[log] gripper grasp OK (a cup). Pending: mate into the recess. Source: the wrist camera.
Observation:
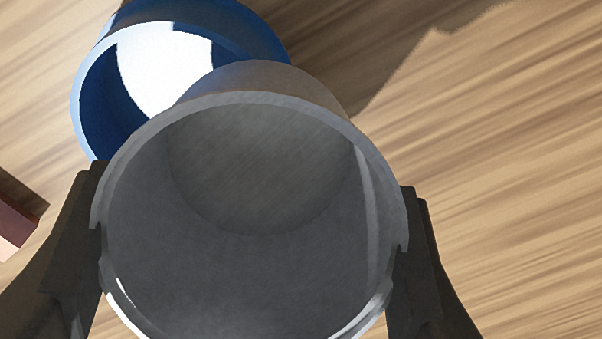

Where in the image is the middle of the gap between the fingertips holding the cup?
(255, 198)
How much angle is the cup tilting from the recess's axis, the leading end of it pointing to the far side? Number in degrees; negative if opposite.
13
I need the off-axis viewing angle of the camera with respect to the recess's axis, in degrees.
32°
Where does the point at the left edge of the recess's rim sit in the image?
(79, 94)
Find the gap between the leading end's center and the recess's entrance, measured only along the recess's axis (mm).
6.8 mm
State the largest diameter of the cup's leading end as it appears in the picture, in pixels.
189 px
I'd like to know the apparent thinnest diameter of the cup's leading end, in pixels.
177 px
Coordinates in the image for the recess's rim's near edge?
(202, 37)
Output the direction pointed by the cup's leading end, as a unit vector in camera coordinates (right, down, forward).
[-0.05, -0.34, 0.94]
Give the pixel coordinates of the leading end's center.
(259, 153)
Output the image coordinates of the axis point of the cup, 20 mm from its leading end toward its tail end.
(256, 182)
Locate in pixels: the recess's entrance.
(178, 125)
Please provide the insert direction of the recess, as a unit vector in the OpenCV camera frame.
[0.03, -0.53, 0.85]
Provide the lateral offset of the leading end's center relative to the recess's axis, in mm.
22.3 mm
